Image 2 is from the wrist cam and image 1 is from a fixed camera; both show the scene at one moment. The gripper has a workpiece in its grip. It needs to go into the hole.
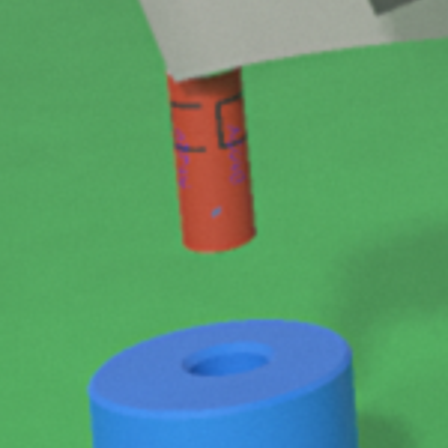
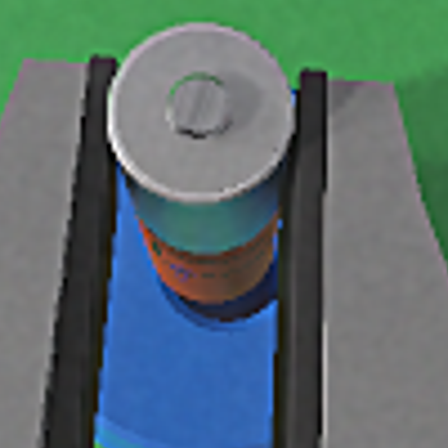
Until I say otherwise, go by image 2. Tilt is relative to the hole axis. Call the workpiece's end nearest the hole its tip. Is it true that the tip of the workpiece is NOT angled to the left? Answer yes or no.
yes

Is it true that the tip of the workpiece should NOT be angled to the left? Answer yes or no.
no

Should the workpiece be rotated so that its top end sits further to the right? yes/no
yes

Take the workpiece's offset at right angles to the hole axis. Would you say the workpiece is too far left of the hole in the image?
Yes

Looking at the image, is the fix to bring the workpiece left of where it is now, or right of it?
The fix is to bring it right.

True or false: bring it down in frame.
False

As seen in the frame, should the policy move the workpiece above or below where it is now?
Above
